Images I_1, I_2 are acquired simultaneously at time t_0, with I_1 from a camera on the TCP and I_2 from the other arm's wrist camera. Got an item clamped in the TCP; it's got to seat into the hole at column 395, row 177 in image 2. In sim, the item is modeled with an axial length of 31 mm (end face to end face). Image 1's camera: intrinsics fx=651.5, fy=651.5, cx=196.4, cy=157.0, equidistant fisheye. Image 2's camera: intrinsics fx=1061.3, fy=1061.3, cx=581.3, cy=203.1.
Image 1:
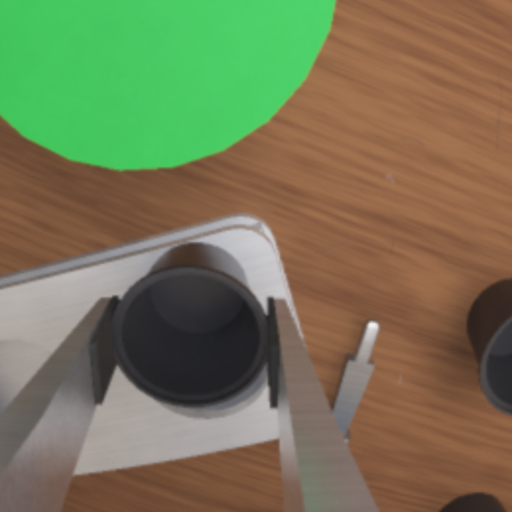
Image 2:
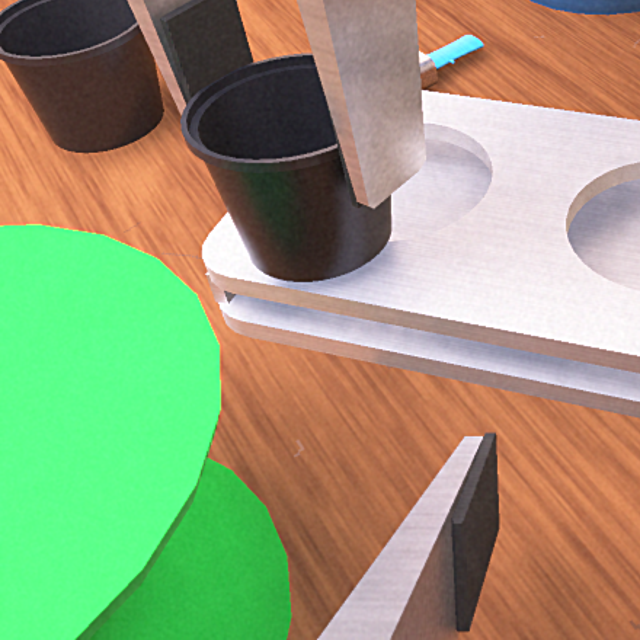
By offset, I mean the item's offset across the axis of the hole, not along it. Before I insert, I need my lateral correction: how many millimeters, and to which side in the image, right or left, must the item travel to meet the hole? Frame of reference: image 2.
17.3 mm, right

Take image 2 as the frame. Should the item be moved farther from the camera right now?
Yes

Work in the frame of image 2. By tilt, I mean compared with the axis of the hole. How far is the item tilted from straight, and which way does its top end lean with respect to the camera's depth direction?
3 degrees, top end away from the camera

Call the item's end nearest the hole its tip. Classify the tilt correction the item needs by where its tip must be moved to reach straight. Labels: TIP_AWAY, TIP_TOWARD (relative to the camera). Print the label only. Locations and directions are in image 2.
TIP_AWAY

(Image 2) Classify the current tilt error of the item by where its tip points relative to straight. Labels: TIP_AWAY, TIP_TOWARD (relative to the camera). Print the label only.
TIP_TOWARD
